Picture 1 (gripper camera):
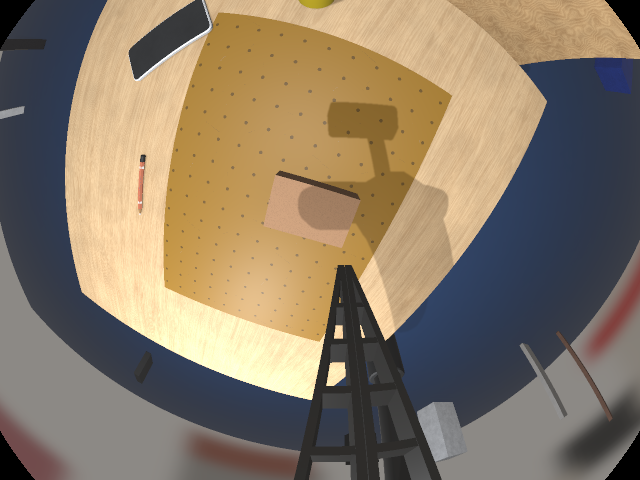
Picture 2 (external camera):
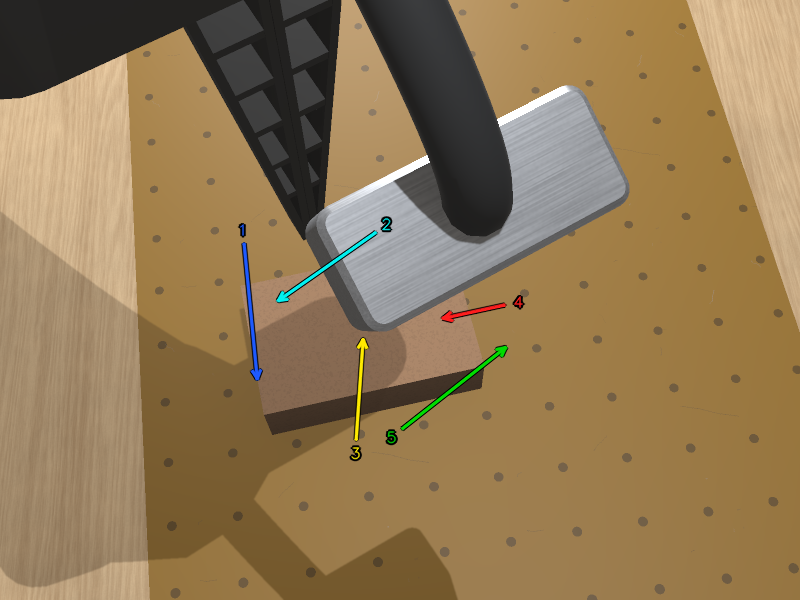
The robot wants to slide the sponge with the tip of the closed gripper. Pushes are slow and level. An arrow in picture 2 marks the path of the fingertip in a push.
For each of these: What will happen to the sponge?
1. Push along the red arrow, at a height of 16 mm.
It slides along with almost no turn.
